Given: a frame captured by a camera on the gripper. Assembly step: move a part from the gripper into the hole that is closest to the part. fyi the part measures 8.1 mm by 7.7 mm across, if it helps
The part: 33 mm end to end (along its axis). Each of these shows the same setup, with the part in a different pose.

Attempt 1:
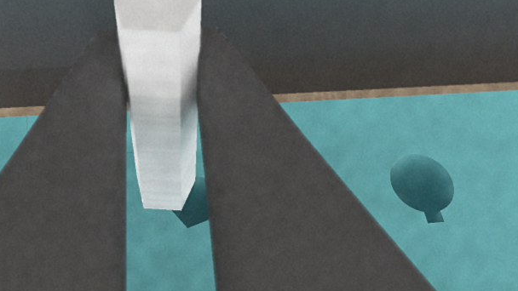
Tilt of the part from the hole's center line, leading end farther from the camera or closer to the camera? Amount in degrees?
closer, 4°

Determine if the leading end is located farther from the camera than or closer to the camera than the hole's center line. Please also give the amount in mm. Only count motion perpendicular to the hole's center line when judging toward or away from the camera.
closer, 0.6 mm

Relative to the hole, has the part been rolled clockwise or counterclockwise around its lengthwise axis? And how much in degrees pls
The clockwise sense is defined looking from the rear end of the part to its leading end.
clockwise, 27°

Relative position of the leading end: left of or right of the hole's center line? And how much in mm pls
left, 4.3 mm
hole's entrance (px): (195, 199)

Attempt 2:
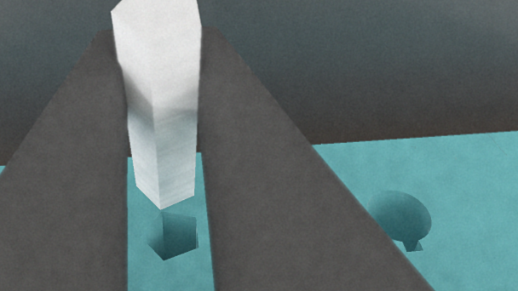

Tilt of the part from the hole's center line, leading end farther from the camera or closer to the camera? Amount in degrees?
farther, 13°

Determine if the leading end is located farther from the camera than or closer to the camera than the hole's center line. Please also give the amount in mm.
farther, 1.6 mm

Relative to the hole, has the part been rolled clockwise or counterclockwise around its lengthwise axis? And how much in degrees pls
counterclockwise, 3°

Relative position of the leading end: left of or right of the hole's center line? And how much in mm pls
left, 0.3 mm
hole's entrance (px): (172, 234)

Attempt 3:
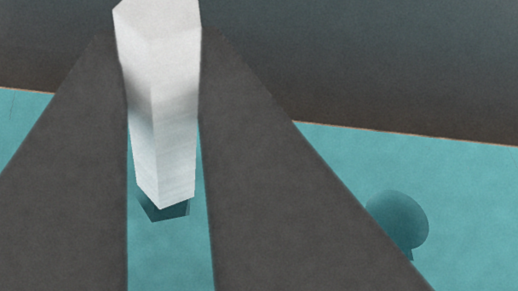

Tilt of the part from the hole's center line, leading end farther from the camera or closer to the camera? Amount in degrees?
farther, 3°

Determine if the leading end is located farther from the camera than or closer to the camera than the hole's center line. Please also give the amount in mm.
closer, 0.2 mm

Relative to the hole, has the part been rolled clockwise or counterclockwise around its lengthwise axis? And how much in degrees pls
counterclockwise, 8°

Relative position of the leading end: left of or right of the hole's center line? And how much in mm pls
right, 0.2 mm
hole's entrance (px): (165, 195)

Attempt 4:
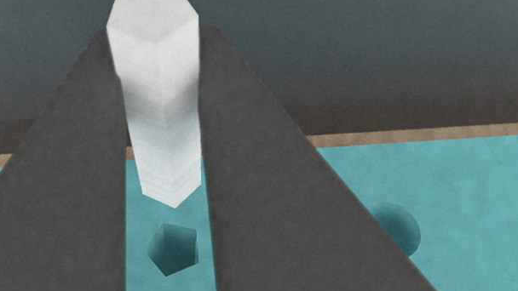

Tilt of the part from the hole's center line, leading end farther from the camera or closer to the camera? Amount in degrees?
farther, 1°

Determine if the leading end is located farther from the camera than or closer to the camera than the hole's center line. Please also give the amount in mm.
farther, 4.2 mm

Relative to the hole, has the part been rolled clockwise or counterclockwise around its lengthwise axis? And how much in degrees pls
counterclockwise, 23°

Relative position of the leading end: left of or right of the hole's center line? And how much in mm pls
left, 0.1 mm
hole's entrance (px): (173, 248)

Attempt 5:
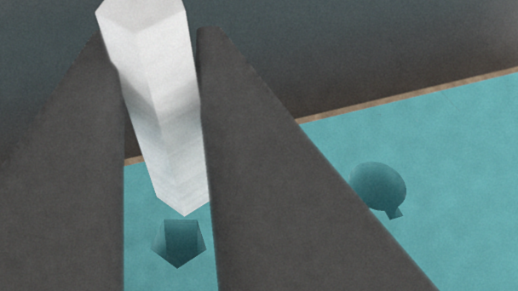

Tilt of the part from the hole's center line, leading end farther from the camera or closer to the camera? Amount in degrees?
farther, 1°

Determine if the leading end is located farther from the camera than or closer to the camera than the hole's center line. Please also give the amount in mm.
farther, 0.1 mm

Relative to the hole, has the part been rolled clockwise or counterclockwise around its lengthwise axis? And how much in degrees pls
clockwise, 2°

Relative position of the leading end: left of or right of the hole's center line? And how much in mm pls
right, 1.5 mm
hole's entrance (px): (178, 240)

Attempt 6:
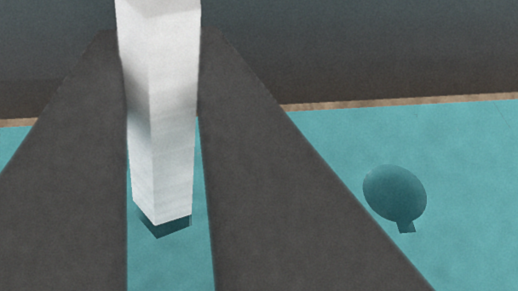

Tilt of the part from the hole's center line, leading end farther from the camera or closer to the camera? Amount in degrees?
closer, 8°

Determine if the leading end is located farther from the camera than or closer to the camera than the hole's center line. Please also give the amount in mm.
closer, 1.8 mm

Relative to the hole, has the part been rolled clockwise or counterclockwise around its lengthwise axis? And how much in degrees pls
clockwise, 2°

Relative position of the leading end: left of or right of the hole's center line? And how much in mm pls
0.0 mm
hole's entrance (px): (165, 209)

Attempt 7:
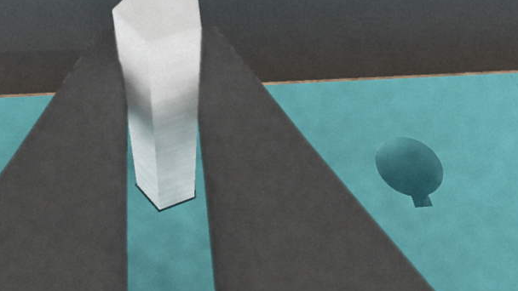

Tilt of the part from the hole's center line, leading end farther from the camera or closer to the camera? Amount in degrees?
0°

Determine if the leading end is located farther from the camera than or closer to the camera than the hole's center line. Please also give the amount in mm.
0.0 mm

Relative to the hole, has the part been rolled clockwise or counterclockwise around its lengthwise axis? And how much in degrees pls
0°

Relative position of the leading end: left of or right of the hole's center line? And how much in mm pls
0.0 mm
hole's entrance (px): (168, 182)

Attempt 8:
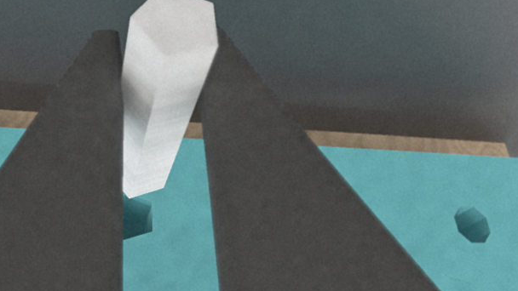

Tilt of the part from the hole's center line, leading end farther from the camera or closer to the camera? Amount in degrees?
0°

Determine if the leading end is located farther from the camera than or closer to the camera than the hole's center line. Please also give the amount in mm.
closer, 2.0 mm

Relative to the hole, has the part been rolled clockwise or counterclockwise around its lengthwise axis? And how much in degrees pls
counterclockwise, 2°

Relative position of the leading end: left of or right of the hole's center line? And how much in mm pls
left, 0.8 mm
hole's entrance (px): (131, 216)
